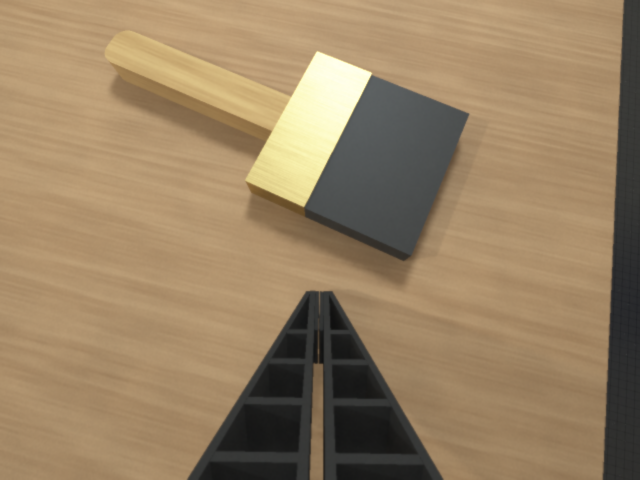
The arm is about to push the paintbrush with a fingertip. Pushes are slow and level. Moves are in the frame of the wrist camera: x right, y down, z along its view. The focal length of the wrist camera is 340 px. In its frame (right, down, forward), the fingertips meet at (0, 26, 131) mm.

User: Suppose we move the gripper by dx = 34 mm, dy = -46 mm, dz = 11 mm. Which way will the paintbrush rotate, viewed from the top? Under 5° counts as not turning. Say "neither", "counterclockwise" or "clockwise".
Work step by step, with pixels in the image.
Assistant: The push goes from (319, 306) to (401, 192).
In the image, it goes mostly up.
The center of mass is at (307, 131).
The push's line passes right of the center of mass.
Pushing up, right of the center of mass, turns it counterclockwise.
Answer: counterclockwise
